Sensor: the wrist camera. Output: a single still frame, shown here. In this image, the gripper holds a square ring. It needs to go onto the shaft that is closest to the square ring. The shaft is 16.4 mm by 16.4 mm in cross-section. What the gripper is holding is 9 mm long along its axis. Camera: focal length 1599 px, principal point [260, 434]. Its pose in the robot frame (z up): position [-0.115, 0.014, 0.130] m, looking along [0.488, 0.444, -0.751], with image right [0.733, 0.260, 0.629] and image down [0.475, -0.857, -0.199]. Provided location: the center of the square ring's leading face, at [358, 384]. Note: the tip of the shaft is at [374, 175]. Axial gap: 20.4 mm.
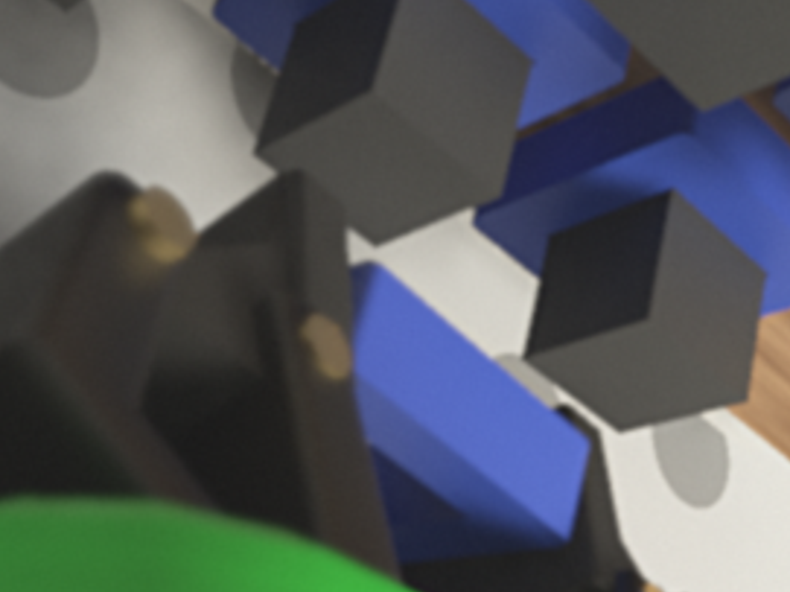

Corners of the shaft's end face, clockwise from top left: [251, 154], [372, 90], [500, 196], [375, 248]
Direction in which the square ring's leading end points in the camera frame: [0.28, -0.86, 0.42]
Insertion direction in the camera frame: [0.26, -0.86, 0.44]
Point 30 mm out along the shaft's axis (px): [290, 461]
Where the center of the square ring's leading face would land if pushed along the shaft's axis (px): [410, 196]
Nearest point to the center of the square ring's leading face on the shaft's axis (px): [319, 363]

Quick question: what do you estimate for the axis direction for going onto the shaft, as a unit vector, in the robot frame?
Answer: [0.00, 1.00, 0.00]

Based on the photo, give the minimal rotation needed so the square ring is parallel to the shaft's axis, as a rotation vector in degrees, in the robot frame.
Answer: [-2, 0, 0]

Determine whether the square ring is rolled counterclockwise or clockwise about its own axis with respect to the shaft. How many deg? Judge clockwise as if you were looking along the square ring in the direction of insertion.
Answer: 5° clockwise

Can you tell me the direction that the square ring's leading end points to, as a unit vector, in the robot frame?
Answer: [0.00, 1.00, 0.03]

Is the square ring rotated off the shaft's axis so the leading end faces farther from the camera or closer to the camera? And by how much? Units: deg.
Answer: 1° closer

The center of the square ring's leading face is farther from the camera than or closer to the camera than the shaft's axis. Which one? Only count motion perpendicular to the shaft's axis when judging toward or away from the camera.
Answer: Farther

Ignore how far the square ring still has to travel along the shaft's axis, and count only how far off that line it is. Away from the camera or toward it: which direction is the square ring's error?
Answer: Away from the camera.

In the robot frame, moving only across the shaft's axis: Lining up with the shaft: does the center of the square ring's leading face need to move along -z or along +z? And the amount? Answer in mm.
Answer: 0.8 mm -z

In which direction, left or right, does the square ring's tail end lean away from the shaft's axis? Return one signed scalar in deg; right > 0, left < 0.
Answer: -1

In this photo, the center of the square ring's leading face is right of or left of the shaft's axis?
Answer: Right

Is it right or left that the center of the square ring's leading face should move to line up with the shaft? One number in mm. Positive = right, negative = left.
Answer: -3.7
